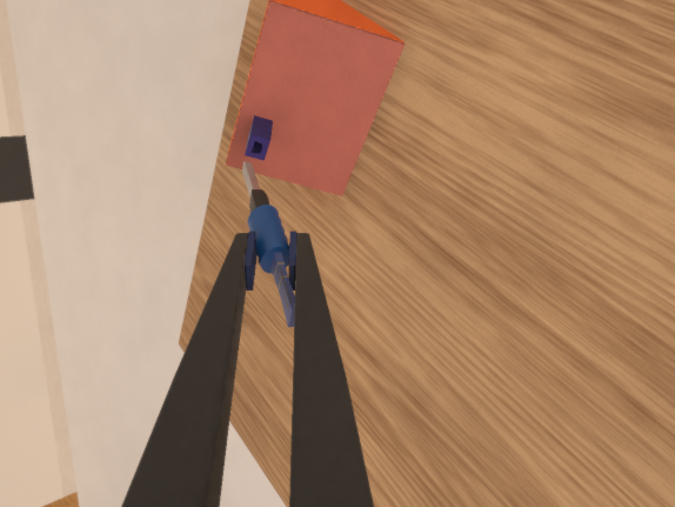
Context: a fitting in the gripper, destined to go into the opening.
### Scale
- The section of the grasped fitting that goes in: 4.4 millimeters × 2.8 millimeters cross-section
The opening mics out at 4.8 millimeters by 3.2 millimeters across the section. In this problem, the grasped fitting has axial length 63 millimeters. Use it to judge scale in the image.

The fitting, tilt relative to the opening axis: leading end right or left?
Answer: Left

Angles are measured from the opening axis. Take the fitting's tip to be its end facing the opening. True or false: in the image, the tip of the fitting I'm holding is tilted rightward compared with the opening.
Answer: False

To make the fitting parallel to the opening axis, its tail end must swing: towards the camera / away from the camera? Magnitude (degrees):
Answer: 5° towards

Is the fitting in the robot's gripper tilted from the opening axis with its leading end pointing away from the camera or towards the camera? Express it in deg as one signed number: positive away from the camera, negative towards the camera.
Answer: -5

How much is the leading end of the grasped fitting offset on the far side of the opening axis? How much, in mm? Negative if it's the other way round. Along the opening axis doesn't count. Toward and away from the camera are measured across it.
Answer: -1.8

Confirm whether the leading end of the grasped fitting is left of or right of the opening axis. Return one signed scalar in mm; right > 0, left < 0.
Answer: -2.5

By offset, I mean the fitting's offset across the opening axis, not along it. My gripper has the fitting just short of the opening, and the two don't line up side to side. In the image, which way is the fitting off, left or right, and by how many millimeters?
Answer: Left, 2.5 mm
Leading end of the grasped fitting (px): x=246, y=166
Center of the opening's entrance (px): x=257, y=148
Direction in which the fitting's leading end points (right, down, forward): [-0.26, -0.65, 0.71]
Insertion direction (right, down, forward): [0.00, -0.56, 0.83]

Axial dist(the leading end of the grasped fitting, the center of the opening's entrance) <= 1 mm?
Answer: No
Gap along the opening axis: 16.6 mm
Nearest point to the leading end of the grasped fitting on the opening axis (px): x=253, y=172
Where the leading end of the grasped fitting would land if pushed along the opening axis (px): x=251, y=142
